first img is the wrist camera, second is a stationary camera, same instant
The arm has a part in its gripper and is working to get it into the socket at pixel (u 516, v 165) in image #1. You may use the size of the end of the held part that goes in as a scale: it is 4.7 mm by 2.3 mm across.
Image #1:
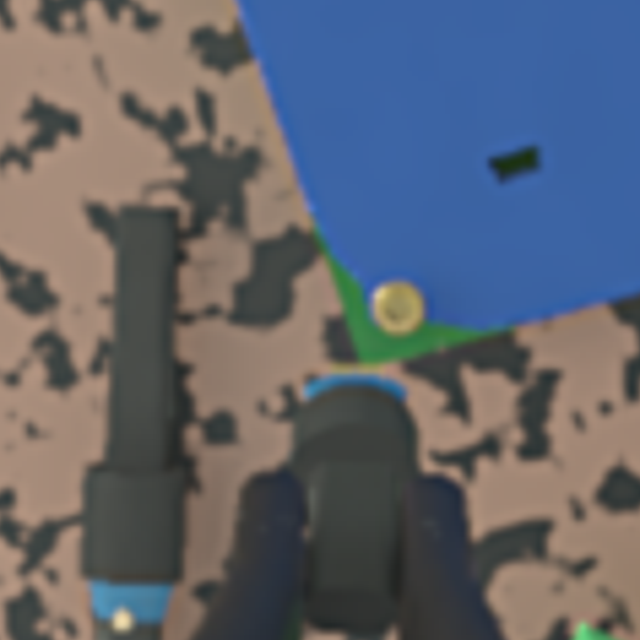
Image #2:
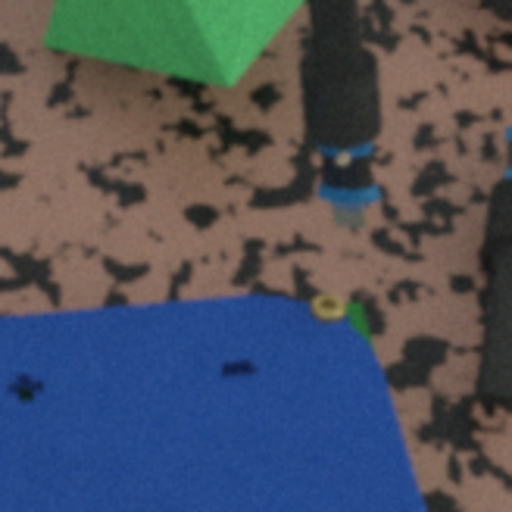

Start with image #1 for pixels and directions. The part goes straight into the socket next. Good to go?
Not yet. Tilt the part's back end 6 degrees left, pivoting on its tip. Turn it 20 degrees counterclockwise, as seen from its back end. Move the part 13.2 mm right and 16.2 mm up in the image. Then push it straight in.
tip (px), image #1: (356, 378)
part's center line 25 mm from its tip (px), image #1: (354, 469)
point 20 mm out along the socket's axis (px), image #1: (504, 215)
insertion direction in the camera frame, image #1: [0.09, -0.32, 0.94]
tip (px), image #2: (350, 221)
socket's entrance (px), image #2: (238, 368)
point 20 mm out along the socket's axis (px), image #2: (240, 262)
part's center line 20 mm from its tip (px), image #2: (341, 110)
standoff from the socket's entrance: 15.7 mm
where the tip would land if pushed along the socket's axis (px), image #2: (345, 303)
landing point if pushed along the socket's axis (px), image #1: (375, 328)
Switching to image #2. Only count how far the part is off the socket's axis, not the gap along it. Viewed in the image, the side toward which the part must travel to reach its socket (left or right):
Left
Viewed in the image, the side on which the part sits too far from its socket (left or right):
Right
